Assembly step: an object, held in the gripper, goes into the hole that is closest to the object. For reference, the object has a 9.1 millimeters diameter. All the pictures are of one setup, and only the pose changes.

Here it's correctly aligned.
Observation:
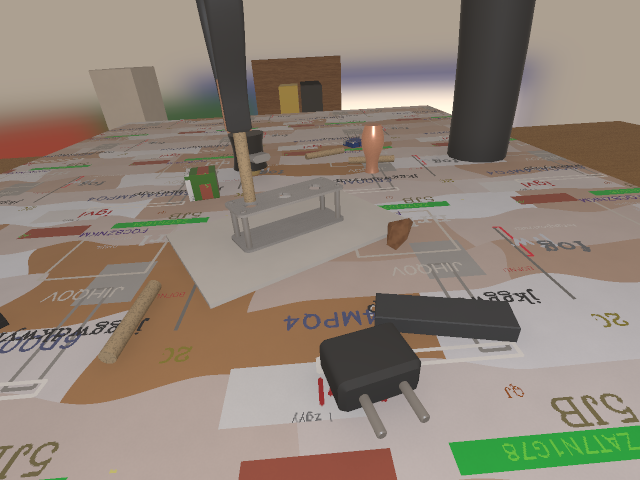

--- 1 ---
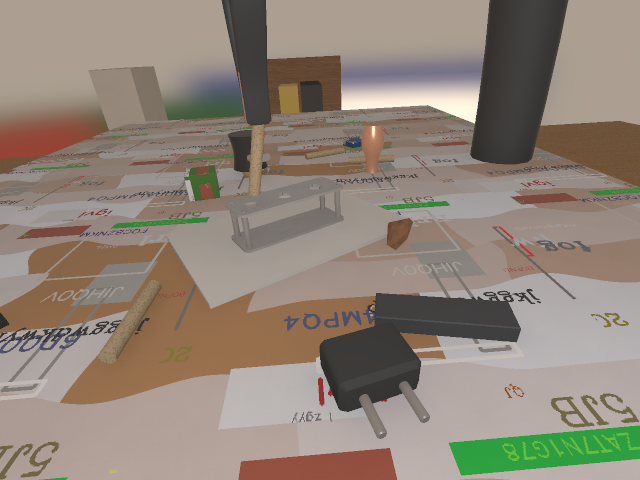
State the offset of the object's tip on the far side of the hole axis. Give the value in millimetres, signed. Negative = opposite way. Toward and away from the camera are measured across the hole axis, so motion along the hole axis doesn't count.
1.0
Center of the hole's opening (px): (250, 204)

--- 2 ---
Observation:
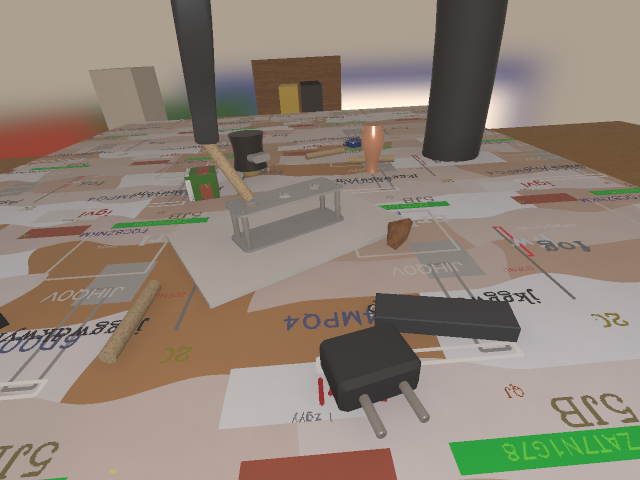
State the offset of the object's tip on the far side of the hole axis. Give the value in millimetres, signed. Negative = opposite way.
1.5
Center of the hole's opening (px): (250, 204)

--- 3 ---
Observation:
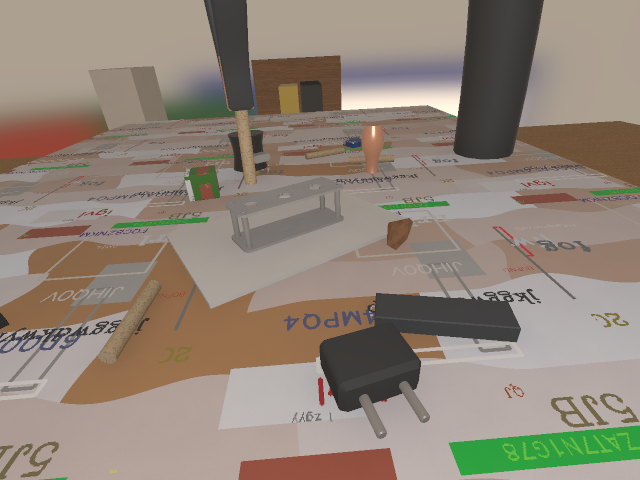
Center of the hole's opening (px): (250, 204)

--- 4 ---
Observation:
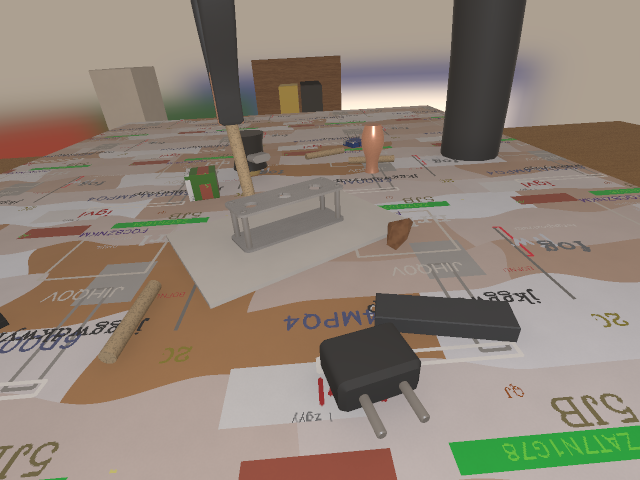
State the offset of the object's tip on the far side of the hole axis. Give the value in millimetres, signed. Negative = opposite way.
-0.2
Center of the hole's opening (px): (250, 204)

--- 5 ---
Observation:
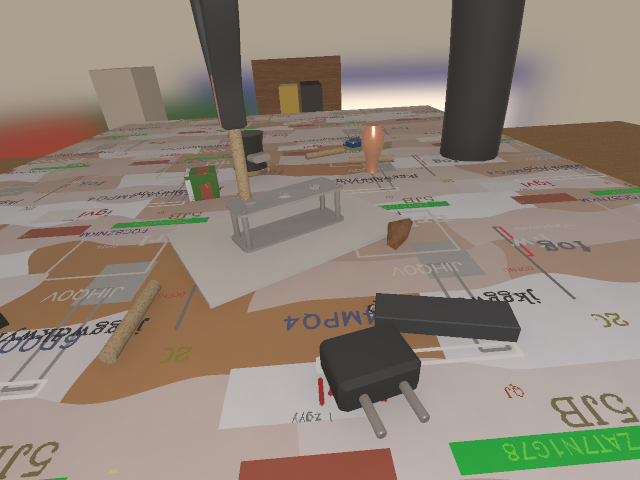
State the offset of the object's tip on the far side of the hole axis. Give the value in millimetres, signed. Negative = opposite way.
-0.4
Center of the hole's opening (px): (250, 204)

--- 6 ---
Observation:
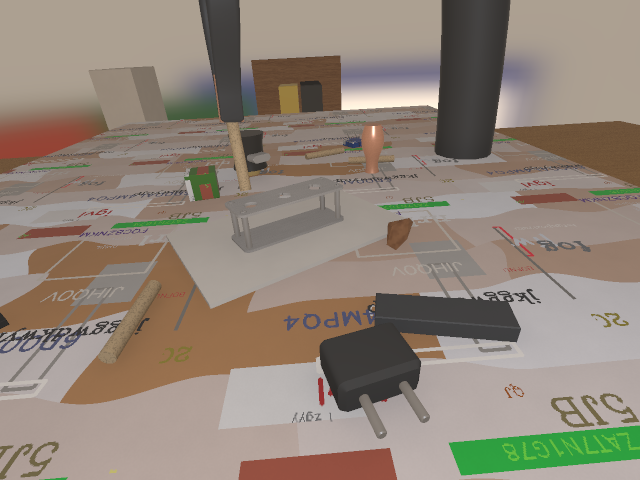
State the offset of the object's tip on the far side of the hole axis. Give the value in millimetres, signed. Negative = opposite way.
10.5
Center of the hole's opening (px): (250, 204)

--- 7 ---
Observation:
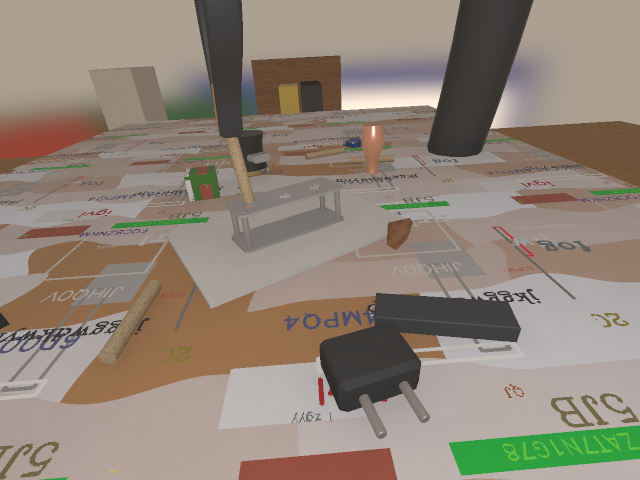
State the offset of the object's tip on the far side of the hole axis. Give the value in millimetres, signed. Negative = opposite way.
2.0
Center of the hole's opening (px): (250, 204)
